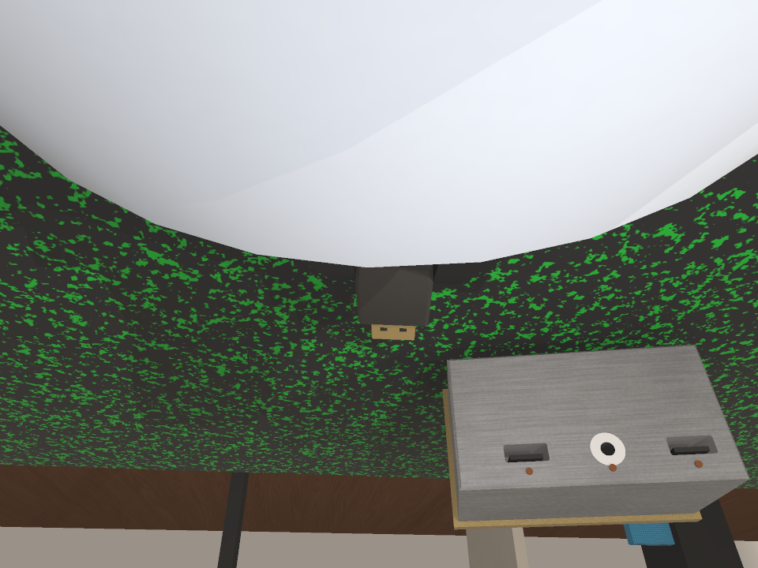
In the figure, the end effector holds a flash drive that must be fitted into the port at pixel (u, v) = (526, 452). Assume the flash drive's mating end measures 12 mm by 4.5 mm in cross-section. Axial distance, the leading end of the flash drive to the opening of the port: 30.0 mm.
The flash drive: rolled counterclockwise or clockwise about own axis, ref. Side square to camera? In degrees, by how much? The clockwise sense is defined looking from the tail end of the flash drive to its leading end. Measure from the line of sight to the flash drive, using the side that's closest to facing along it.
1° clockwise

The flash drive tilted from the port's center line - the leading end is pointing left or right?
Left

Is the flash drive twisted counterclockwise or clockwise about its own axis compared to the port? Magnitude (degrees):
4° clockwise

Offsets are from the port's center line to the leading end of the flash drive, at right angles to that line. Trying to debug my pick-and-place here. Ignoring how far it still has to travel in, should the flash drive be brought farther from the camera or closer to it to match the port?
Closer

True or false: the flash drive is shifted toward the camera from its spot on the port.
False

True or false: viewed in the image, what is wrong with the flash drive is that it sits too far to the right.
False
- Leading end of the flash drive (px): (393, 332)
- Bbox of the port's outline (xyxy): [502, 442, 550, 462]
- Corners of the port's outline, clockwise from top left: (502, 444), (546, 442), (550, 460), (505, 462)
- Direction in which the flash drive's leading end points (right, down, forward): [0.01, 0.58, 0.82]
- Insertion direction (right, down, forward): [0.12, 0.58, 0.81]
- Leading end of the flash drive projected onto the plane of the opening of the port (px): (402, 378)
